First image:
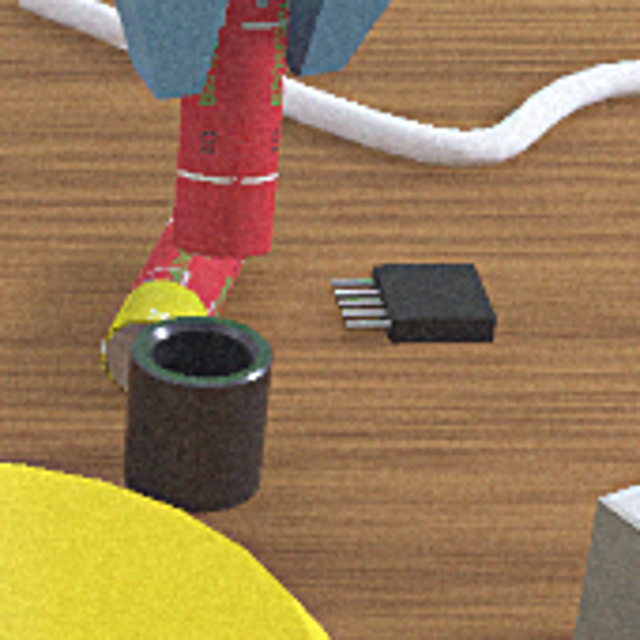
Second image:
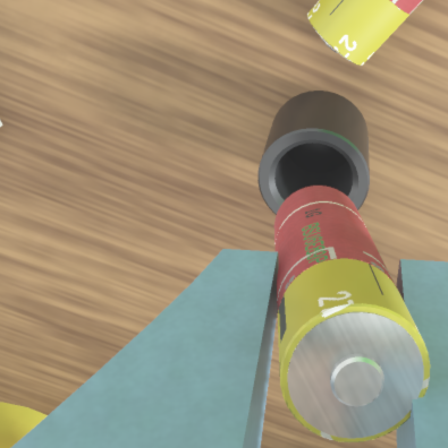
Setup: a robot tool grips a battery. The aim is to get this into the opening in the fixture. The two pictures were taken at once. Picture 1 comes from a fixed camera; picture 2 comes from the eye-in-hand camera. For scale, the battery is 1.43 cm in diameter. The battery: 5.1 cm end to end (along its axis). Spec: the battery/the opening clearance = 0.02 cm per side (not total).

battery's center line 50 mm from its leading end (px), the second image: (356, 376)
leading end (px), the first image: (221, 248)
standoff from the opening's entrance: 16.5 mm
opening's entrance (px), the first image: (201, 349)

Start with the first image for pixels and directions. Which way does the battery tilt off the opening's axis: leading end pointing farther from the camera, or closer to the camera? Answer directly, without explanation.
closer
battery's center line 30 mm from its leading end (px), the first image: (236, 37)
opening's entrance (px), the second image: (313, 181)
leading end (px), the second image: (317, 227)
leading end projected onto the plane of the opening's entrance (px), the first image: (212, 348)

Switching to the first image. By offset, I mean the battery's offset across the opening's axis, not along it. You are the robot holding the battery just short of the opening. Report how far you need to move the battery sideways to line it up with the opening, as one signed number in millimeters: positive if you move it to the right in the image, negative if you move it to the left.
-1.6 mm

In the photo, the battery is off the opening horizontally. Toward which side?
The right side
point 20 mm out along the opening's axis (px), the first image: (211, 227)
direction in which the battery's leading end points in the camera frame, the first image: [-0.02, 0.93, 0.37]
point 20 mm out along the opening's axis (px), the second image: (306, 235)
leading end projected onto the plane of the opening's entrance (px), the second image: (322, 183)
